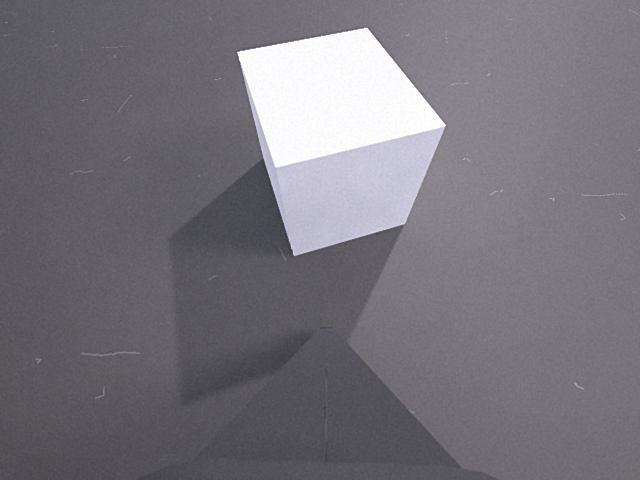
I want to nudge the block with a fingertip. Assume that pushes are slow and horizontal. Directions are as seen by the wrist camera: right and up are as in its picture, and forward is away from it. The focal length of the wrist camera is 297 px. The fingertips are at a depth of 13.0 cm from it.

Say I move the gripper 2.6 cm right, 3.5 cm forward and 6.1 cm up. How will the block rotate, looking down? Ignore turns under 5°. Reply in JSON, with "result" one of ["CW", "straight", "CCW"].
{"result": "CCW"}

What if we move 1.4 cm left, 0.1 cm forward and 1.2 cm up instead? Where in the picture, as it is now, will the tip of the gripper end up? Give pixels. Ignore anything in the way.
(295, 303)
